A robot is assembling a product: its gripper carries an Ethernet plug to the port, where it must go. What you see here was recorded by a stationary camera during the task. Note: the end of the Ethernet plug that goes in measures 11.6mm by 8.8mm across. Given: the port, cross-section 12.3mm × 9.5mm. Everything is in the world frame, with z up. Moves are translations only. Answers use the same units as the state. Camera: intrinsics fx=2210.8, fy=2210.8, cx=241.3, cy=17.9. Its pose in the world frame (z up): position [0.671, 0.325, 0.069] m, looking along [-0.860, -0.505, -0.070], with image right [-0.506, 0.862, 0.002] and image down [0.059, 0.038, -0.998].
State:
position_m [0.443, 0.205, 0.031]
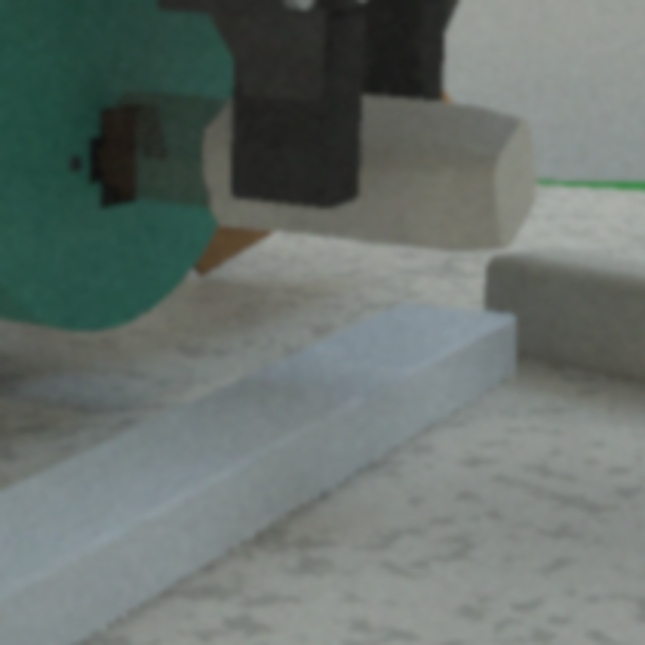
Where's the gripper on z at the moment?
0.031
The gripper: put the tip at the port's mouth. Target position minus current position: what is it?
[-0.001, -0.001, -0.002]
